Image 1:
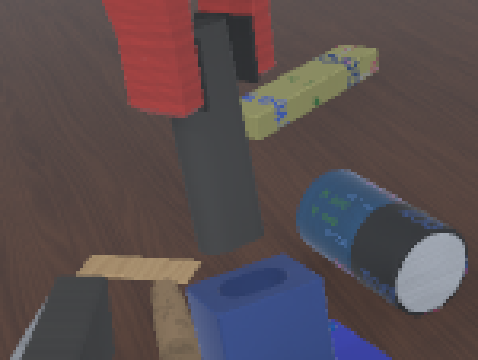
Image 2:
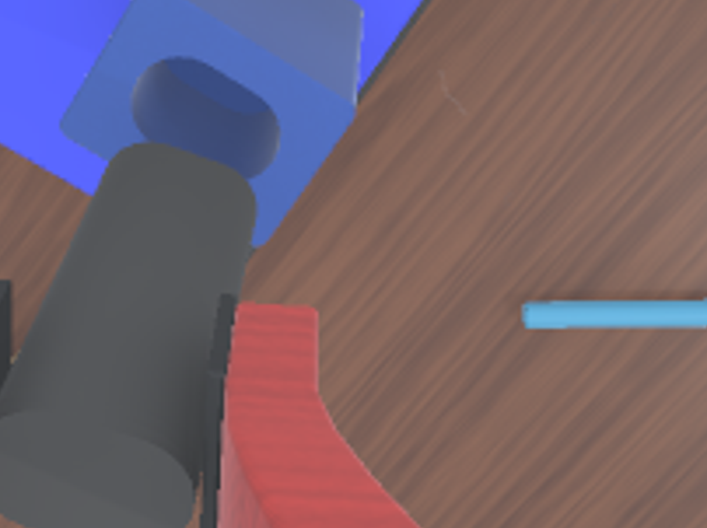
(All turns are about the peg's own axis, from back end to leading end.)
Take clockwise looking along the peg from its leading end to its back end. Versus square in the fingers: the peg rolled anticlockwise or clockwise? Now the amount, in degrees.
15° anticlockwise
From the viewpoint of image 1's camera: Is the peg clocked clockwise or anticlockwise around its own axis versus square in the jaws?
Clockwise
